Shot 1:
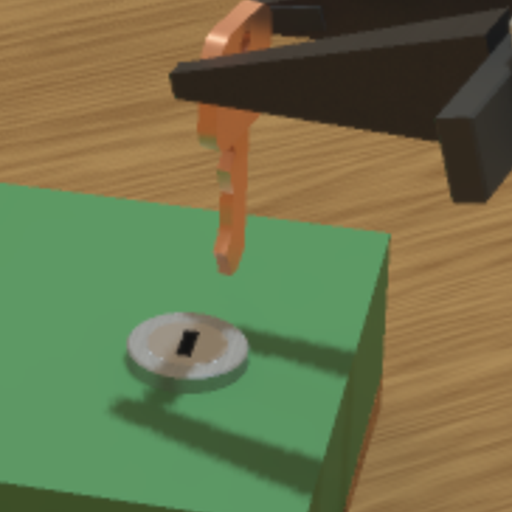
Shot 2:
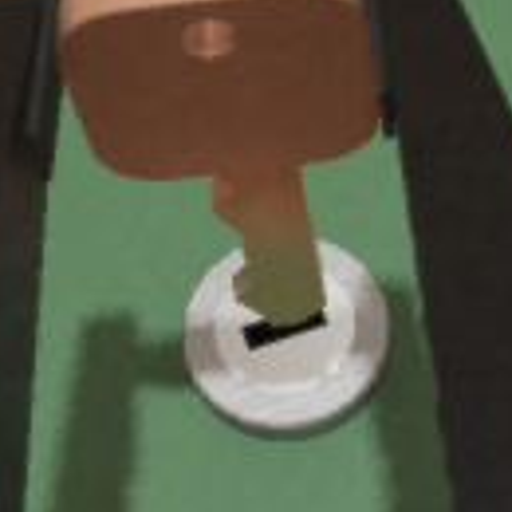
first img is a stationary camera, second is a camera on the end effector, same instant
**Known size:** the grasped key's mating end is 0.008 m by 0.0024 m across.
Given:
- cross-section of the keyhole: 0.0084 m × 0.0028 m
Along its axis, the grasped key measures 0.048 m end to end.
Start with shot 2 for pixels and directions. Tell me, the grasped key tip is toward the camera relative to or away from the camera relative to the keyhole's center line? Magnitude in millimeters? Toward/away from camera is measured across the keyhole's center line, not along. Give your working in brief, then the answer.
Shot 2: tip at [285, 312], keyhole at [284, 325]
Shot 1: tip at [227, 271], keyhole at [187, 343]
Let g be the gap along the axis, d the offset away from shot 2's camera, and s the offset to the right in shot 2
s ≈ 0.4 mm
In shot 2 it looks 1.1 mm out along the axis: 0.45 g + 0.89 d = 1.1
In shot 1 it looks 12.3 mm out along the axis: 0.85 g + 0.14 d + 0.51 s = 12.3
Solving: g = 15.3 mm, d = -6.5 mm
Final answer: toward, 6.5 mm
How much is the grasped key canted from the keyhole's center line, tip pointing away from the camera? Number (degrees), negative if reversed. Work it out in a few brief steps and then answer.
Tip at [285, 312]
30 mm back along its center line: [237, 129]
If it were straight, that would be at [237, 129]
The difference has a component of 0.0 px away from the camera
At about 11.15 px/mm, that's 0.0 / 11.15 = 0.0 mm
Its tail end leans asin(0.0 / 30) = 0° that way
Final answer: 0
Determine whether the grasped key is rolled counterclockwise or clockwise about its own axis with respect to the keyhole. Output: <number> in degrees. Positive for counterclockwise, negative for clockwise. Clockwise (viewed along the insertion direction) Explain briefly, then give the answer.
Across its tip, its midline runs from [272, 314] to [298, 311]
Matched to the keyhole, that would run from [272, 317] to [298, 308]
So it's rolled about 13° clockwise
Final answer: -13
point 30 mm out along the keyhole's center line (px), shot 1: [192, 190]
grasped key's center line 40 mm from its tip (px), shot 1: [235, 61]
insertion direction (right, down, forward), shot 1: [-0.01, 0.91, 0.41]
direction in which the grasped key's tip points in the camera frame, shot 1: [-0.01, 0.91, 0.41]
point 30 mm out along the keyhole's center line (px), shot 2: [242, 167]
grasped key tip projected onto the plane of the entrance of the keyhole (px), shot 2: [304, 385]
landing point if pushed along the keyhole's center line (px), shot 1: [225, 348]
